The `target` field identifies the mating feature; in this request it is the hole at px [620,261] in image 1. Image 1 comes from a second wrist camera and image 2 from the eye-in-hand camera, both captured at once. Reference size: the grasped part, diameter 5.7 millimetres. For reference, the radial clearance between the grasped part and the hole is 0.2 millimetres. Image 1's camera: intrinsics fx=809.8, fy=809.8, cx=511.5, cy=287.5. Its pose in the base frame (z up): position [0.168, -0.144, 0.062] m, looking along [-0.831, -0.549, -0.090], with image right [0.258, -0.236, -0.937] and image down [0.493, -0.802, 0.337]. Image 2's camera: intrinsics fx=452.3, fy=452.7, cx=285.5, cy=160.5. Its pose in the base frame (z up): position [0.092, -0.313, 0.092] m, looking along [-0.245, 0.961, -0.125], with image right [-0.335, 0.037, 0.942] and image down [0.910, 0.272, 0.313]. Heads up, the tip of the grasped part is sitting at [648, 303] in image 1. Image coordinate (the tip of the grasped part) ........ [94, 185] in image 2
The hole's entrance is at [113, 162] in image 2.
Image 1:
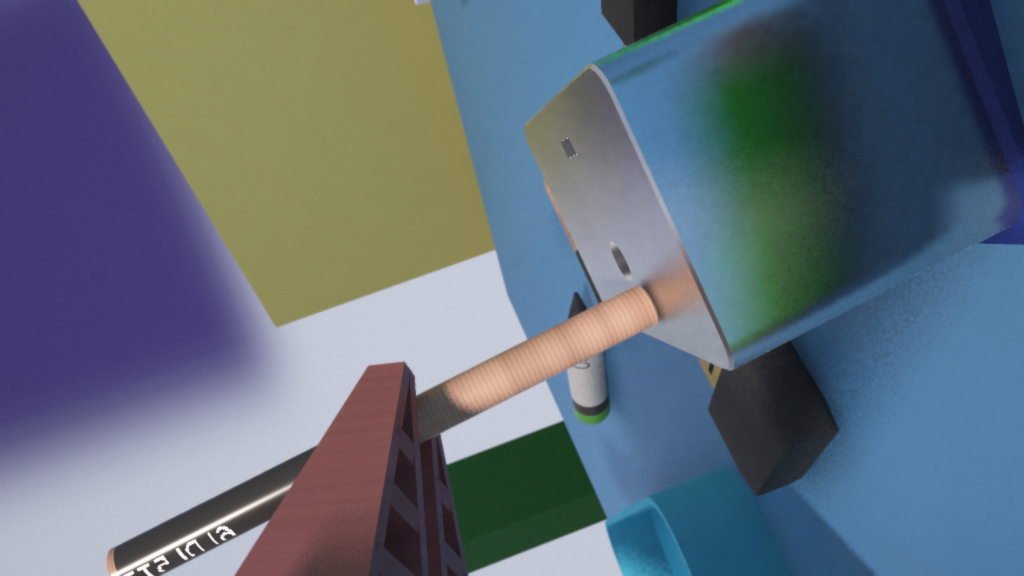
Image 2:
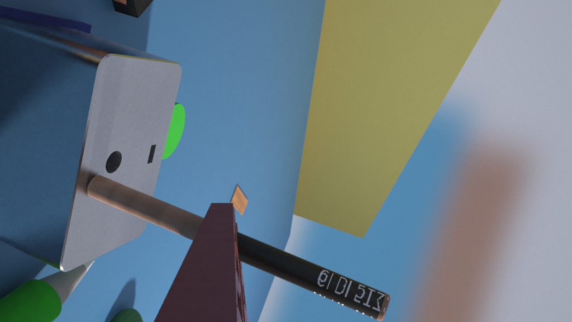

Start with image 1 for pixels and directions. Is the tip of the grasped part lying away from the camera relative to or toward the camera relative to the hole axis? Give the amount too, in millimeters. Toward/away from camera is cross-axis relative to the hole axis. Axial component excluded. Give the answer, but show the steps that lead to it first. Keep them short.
Image 1: tip at [648, 303], hole at [620, 261]
Image 2: tip at [94, 185], hole at [113, 162]
Let g be the gap along the axis, d the offset away from image 1's camera, and s the offset downward in image 1
s ≈ 6.6 mm
In image 1 it looks -0.8 mm out along the axis: 0.98 g + 0.21 d - 0.01 s = -0.8
In image 2 it looks 7.0 mm across the axis (down is positive): -0.85 d + 0.53 s = 7.0
Solving: g = 0.1 mm, d = -4.1 mm
Final answer: Toward, 4.1 mm
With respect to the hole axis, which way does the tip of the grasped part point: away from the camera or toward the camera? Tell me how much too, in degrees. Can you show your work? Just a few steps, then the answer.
If it were straight, the grasped part would be seen about 77° from end-on
It's seen about 77° from end-on
Its rear end leans 77 - 77 = 0°
Final answer: 0°
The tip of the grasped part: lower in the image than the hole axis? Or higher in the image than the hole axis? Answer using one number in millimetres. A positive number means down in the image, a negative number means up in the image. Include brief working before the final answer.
Tip at [648, 303], hole at [620, 261]
Gap along the axis ≈ 0.1 mm
Pushed straight in, it lands at [649, 302]
Its miss has a component of 49.7 px down in the image
Scale that way ≈ 7.56 px/mm
Offset = 49.7 / 7.56 = 6.6 mm
Final answer: 6.6
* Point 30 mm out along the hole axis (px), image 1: [420, 361]
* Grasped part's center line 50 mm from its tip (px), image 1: [296, 481]
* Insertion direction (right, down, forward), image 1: [0.89, -0.44, 0.08]
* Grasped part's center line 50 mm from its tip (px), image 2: [281, 264]
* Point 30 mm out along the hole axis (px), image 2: [217, 203]
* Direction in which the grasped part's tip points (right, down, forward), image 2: [-0.91, -0.33, 0.24]
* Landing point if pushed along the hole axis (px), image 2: [94, 185]
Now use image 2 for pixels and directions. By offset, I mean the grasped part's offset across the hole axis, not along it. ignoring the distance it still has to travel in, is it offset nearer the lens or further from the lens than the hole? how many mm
nearer the lens, 3.2 mm
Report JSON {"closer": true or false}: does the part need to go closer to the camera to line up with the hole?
{"closer": false}
